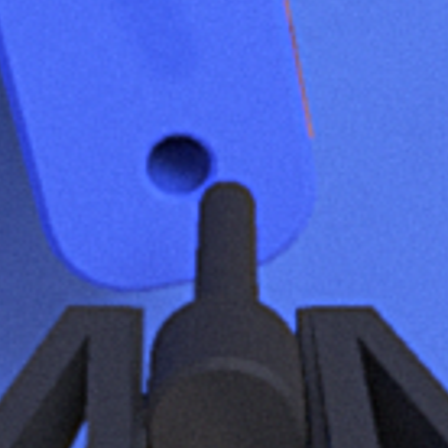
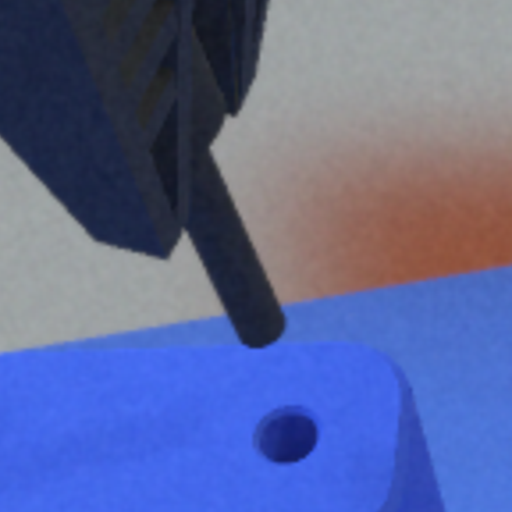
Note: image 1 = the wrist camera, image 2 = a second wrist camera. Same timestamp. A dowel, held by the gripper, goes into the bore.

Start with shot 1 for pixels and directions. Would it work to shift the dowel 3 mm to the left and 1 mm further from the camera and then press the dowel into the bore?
No. Swing the dowel's rear end 4° to the right, pivoting on its leading end. Then make that move, and slide it straight in.
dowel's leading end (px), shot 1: [227, 207]
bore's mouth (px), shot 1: [178, 167]
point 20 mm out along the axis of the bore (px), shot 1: [190, 270]
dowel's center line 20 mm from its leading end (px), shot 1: [225, 318]
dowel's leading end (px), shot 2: [261, 326]
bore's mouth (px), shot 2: [287, 435]
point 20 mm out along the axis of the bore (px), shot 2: [234, 289]
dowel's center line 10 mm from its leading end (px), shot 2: [228, 256]
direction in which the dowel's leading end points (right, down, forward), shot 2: [0.23, 0.67, 0.71]
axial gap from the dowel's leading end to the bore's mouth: 11 mm
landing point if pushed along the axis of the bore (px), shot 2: [288, 403]
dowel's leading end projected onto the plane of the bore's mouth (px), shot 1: [218, 155]
